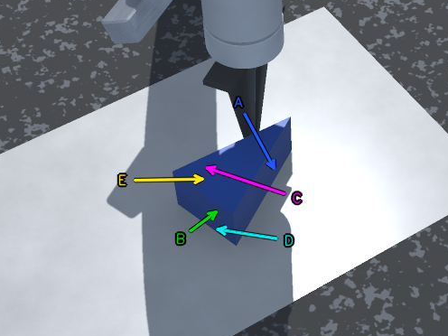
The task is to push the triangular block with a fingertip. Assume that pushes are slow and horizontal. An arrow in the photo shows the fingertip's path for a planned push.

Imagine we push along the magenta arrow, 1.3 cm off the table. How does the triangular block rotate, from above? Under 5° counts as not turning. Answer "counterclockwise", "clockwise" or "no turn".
counterclockwise

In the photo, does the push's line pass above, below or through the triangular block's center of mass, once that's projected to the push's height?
Above it

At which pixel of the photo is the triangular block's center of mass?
(234, 182)

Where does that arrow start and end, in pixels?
From (284, 193) to (207, 168)
